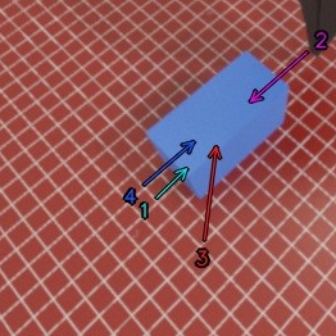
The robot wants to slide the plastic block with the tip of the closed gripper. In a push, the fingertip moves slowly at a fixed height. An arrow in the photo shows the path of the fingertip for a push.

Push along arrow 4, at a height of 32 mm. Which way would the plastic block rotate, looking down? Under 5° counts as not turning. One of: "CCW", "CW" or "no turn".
no turn
